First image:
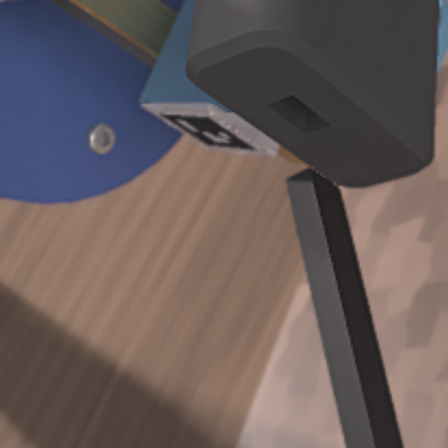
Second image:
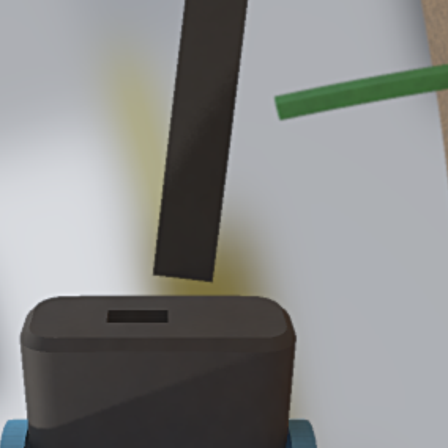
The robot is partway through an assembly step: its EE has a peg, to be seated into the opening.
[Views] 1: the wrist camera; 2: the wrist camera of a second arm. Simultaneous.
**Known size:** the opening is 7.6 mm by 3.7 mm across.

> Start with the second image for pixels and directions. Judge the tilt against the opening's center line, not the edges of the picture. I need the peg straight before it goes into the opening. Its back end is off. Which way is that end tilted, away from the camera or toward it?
Away from the camera.

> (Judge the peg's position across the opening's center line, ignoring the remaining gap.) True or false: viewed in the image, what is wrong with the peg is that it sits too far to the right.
True

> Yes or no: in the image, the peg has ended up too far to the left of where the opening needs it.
No

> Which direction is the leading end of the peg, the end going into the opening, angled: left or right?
left

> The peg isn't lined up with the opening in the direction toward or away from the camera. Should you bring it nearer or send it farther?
Farther

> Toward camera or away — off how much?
1.6 mm toward the camera.
